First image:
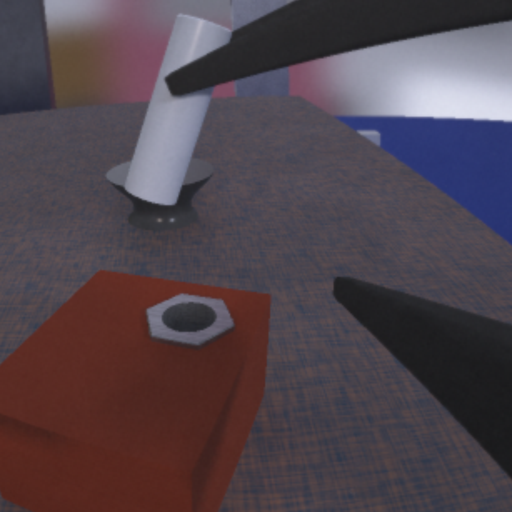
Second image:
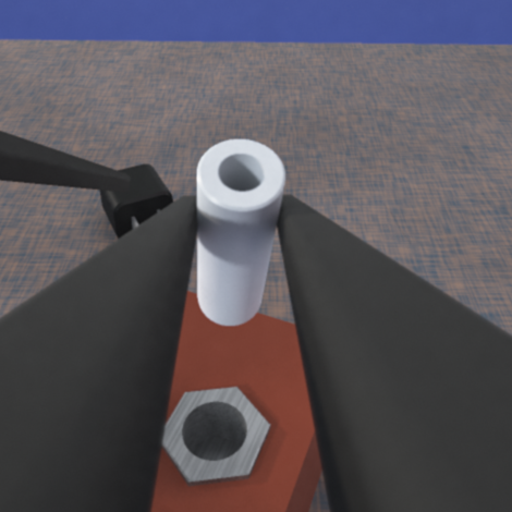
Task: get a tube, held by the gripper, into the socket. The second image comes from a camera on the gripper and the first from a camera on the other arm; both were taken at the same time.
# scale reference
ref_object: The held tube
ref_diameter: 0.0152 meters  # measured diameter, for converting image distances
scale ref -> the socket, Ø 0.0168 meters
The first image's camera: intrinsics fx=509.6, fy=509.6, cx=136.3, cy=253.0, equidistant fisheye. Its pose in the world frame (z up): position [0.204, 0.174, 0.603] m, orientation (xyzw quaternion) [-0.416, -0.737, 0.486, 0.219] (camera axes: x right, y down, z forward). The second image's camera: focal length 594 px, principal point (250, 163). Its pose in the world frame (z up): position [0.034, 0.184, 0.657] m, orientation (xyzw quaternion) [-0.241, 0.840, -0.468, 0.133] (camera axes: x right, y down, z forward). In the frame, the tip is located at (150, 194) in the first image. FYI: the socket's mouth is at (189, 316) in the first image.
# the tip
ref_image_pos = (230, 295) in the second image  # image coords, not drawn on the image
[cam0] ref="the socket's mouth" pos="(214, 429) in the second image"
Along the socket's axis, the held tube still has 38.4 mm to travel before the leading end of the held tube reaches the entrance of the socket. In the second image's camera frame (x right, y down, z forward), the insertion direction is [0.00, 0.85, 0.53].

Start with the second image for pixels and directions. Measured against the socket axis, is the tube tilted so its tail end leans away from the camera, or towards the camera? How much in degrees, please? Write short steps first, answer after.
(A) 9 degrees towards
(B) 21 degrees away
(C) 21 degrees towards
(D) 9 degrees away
If it were straight, the tube would be seen about 46° from end-on
It's seen about 25° from end-on
Its tail end leans 46 - 25 = 21° towards the camera, so its tip points away from the camera
=> C
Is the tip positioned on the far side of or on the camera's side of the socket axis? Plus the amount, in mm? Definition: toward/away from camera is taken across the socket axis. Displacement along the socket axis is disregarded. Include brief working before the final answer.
The second image: tip at (230, 295), socket at (214, 429)
The first image: tip at (150, 194), socket at (189, 316)
Let g be the gap along the axis, d the offset away from the second image's camera, and s the offset to the right in the second image
s ≈ 4.9 mm
In the second image it looks 28.8 mm out along the axis: 0.56 g + 0.83 d - 0.02 s = 28.8
In the first image it looks 34.4 mm out along the axis: 0.84 g - 0.05 d + 0.54 s = 34.4
Solving: g = 38.3 mm, d = 9.0 mm
=> Far side, 9.0 mm
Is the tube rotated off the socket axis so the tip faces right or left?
Left
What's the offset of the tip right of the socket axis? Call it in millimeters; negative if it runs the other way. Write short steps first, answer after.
Tip at (230, 295), socket at (214, 429)
Gap along the axis ≈ 38.4 mm
Pushed straight in, it lands at (232, 398)
Its miss has a component of 18.5 px right
Scale that way ≈ 3.79 px/mm
Offset = 18.5 / 3.79 = 4.9 mm
=> 4.9
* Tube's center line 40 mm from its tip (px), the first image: (194, 56)
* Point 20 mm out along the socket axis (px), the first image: (186, 257)
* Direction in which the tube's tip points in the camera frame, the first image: [-0.29, 0.88, 0.37]
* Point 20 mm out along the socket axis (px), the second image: (212, 378)
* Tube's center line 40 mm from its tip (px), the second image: (238, 202)
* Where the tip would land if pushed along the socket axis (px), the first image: (158, 310)
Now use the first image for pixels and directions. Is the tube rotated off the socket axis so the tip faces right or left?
Left
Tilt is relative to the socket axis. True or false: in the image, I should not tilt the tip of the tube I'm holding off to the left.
True
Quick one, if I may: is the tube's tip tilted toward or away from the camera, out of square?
Toward
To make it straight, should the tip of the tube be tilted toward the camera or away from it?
The tip should be tilted 4° away from the camera.
